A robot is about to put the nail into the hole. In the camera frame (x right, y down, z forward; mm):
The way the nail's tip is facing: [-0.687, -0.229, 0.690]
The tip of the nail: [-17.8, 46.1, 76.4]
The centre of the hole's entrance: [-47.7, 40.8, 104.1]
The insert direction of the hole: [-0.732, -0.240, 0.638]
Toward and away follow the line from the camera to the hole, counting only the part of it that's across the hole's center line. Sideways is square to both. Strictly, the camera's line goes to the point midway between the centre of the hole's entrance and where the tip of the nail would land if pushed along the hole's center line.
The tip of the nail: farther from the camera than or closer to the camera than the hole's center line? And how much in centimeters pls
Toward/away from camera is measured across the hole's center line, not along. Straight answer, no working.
Closer, 0.45 cm

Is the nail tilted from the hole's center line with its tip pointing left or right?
Right

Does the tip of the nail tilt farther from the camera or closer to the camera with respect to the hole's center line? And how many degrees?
Farther, 3 deg
